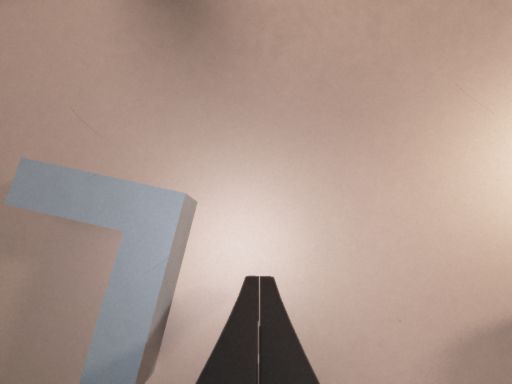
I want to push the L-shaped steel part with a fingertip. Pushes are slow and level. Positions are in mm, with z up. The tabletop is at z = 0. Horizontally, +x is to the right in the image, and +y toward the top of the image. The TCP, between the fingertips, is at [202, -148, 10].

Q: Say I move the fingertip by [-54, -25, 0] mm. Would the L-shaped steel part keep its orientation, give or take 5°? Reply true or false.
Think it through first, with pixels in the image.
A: The push goes from [259, 280] to [121, 345].
In the image, it goes mostly left.
The center of mass is at [122, 247].
The push's line passes below the center of mass.
Pushing left, below the center of mass, turns it clockwise.
Answer: false

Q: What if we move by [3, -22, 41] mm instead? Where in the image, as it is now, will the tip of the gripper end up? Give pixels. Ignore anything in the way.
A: [271, 382]

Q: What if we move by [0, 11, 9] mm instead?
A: [259, 251]

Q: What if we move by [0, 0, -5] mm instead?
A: [259, 278]
